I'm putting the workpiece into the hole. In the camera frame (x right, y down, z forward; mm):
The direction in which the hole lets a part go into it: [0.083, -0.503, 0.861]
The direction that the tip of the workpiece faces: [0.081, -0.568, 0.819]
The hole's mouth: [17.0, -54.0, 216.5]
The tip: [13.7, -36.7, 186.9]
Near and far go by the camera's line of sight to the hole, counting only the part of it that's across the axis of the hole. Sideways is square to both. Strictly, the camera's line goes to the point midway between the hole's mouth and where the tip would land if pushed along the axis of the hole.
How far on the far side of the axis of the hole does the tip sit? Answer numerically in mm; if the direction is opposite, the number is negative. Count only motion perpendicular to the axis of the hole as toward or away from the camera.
0
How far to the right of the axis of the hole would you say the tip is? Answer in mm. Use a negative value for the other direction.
0
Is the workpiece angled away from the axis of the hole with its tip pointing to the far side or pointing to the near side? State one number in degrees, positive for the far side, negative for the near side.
-4
